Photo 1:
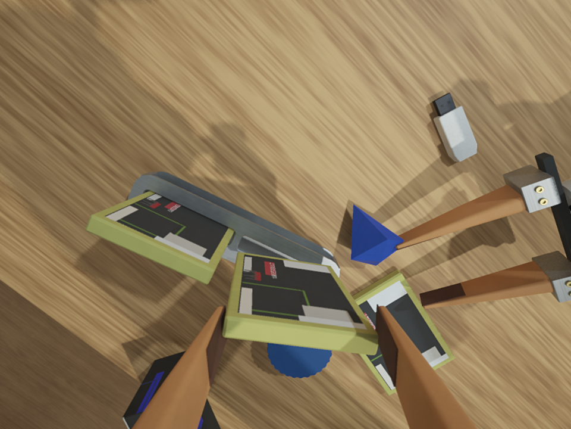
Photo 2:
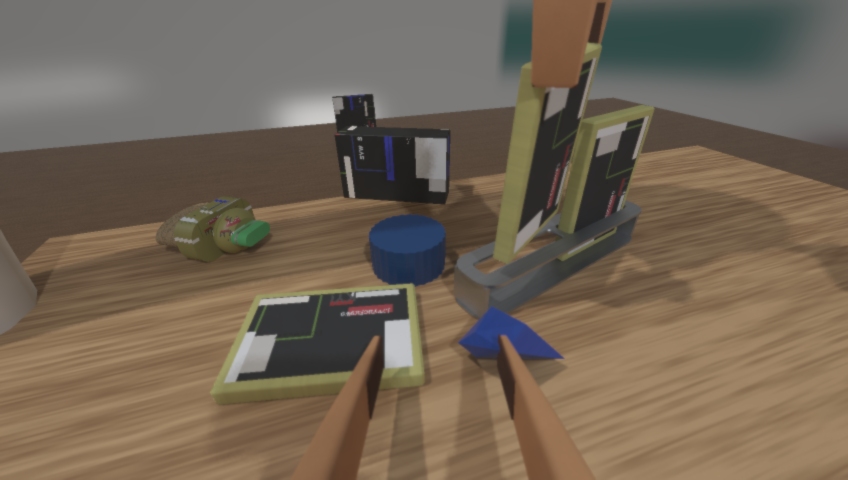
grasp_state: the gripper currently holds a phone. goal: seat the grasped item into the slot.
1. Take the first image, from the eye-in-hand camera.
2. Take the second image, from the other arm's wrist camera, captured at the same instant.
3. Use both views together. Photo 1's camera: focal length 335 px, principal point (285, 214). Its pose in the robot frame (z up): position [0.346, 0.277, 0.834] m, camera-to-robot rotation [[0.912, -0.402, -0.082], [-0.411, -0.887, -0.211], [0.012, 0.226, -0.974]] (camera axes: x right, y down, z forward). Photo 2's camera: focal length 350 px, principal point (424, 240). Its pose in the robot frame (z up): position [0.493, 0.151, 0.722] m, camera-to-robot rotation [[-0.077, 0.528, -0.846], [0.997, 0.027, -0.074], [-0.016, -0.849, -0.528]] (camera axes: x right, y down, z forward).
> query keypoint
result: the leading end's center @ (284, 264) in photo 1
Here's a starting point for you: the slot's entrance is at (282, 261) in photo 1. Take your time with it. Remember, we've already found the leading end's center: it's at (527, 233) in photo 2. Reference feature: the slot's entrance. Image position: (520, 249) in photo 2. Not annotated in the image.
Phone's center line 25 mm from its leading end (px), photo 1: (287, 277)
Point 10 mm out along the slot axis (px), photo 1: (282, 267)
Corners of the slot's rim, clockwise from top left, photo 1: (243, 234), (327, 274), (319, 287), (236, 248)
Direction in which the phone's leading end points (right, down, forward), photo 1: [-0.09, -0.17, 0.98]
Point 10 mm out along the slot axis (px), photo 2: (523, 235)
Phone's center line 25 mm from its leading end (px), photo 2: (535, 197)
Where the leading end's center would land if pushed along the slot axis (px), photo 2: (524, 251)
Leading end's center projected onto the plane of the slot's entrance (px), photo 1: (283, 258)

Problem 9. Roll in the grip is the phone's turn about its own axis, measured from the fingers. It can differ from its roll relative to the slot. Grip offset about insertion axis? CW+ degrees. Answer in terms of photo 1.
+11.9°

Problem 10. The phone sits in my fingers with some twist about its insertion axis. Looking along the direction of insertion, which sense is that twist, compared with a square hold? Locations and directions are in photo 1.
Clockwise

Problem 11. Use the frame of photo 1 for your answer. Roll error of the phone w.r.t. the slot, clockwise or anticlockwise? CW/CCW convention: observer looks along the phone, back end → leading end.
Anticlockwise

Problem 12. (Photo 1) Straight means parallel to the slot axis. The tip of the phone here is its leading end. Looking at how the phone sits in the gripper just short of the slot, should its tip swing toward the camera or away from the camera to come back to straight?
Its tip should swing 3.2° toward the camera.

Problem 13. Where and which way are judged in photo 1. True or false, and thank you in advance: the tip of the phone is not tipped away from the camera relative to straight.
False

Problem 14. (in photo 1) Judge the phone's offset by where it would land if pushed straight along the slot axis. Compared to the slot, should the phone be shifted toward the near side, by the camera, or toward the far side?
Toward the far side, 2.7 mm.

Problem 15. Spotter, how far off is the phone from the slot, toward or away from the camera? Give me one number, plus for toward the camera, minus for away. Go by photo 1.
+2.7 mm

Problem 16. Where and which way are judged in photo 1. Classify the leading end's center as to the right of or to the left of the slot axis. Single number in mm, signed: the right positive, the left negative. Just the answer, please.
+1.3

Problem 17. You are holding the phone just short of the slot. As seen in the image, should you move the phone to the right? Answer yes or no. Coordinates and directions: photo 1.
No

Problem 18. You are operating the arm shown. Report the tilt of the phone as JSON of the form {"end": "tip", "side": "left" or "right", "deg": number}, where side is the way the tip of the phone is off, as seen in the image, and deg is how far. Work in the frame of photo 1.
{"end": "tip", "side": "left", "deg": 4.5}
